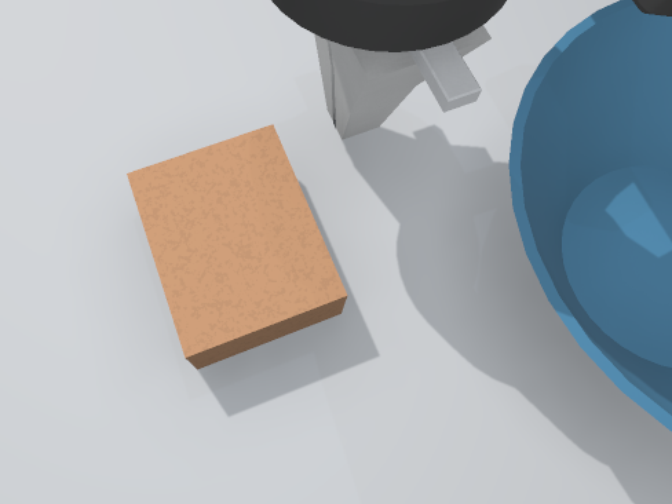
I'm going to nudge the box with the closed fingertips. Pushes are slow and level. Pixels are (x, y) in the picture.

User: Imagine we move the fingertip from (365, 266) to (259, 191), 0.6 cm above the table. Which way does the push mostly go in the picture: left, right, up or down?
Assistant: left

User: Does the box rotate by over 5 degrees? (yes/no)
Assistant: yes
